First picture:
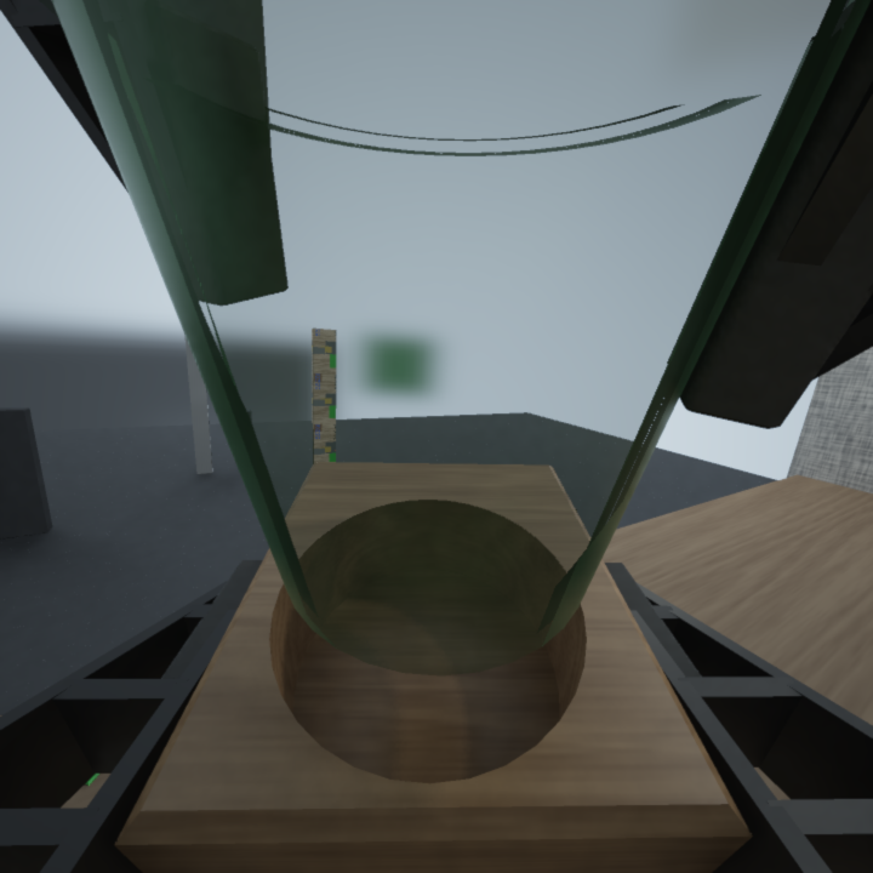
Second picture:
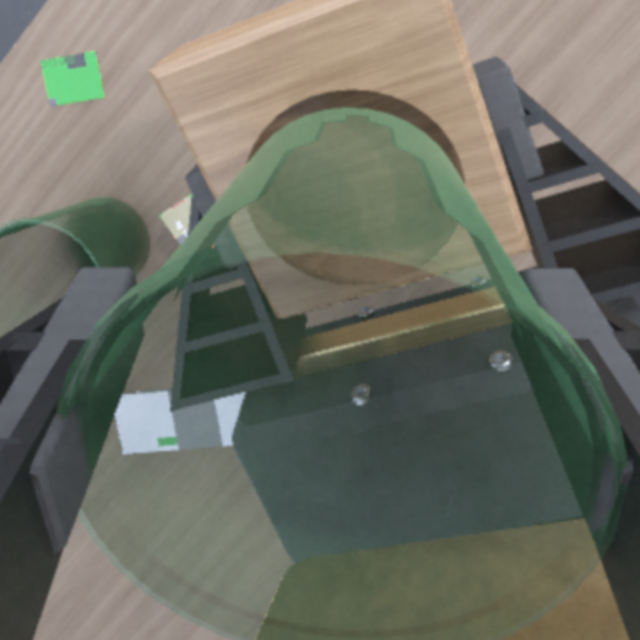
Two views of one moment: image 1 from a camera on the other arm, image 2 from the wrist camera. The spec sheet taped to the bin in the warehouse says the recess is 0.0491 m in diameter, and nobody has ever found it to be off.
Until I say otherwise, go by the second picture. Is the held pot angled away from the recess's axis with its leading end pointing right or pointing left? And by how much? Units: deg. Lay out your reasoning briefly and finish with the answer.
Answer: Leading end at (350,213)
50 mm back along its center line: (333,445)
If it were straight, that would be at (336,452)
The difference has a component of 3.5 px left
At about 8.88 px/mm, that's 3.5 / 8.88 = 0.4 mm
Its rear end leans asin(0.4 / 50) = 0° that way
Answer: 0°
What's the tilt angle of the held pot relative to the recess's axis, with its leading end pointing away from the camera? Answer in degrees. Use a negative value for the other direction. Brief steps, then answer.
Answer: If it were straight, the held pot would be seen about 32° from end-on
It's seen about 31° from end-on
Its rear end leans 32 - 31 = 1° closer to the camera, so its leading end points farther from the camera
Answer: +1
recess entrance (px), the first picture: (429,591)
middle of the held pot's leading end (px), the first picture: (435,528)
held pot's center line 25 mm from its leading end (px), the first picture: (440,372)
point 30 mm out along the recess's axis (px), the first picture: (433,429)
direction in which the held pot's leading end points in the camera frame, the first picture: [-0.03, 0.89, 0.45]
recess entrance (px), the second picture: (352,193)
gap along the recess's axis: 11.5 mm
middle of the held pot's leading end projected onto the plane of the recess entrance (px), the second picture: (352,184)
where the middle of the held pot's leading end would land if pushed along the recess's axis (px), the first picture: (434,580)
